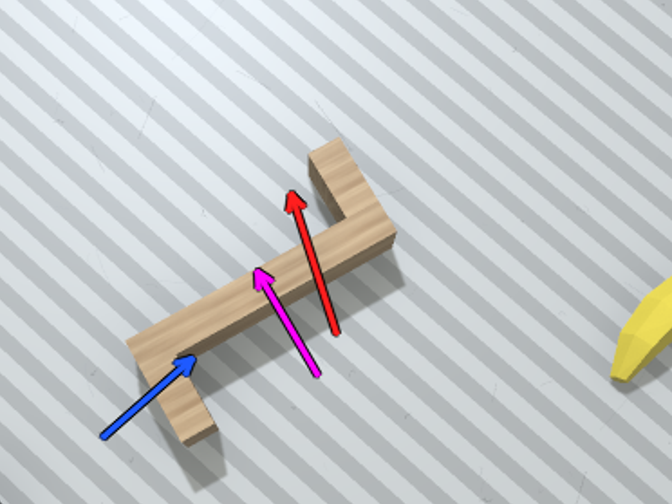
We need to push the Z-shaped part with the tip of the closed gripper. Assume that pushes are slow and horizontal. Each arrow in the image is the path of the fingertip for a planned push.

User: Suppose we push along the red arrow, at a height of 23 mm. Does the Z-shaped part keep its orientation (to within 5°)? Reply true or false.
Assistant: false
